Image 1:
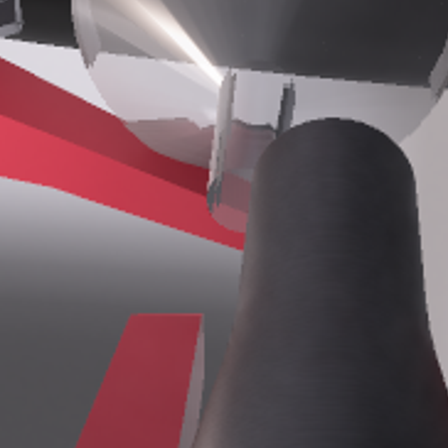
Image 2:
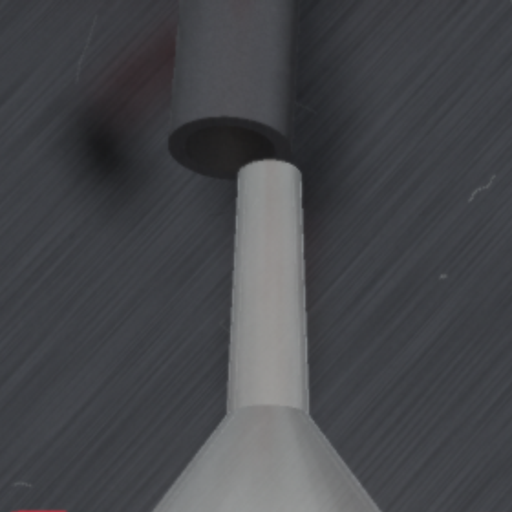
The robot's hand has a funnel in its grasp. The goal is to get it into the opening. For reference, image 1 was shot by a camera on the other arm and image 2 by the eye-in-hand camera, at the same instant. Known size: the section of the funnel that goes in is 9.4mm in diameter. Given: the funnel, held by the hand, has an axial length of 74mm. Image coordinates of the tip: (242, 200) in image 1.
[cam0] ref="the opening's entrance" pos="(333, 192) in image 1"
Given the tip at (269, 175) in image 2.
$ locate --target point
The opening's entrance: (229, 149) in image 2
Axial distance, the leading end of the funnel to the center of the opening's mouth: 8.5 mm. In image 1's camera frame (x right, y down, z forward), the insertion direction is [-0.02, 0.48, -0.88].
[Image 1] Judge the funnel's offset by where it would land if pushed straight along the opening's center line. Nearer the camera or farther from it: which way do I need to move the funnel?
Nearer the camera.

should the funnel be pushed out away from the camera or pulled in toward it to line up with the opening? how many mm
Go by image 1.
pulled in toward the camera, 6.2 mm

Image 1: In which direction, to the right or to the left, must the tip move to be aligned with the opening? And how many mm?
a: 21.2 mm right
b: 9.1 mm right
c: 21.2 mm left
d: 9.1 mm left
b

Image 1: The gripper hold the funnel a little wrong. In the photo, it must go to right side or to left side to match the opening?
Right side

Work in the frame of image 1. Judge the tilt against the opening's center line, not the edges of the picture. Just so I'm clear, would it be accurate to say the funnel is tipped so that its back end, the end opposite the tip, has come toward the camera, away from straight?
No

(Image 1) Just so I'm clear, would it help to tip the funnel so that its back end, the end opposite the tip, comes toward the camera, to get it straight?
Yes
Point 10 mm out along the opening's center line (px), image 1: (334, 147)
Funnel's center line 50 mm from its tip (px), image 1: (264, 41)
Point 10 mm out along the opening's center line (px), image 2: (225, 220)
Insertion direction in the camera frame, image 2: [0.06, -0.96, 0.26]
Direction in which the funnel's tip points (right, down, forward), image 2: [0.01, -0.96, 0.26]
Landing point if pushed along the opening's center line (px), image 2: (273, 112)
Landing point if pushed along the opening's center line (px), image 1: (237, 240)
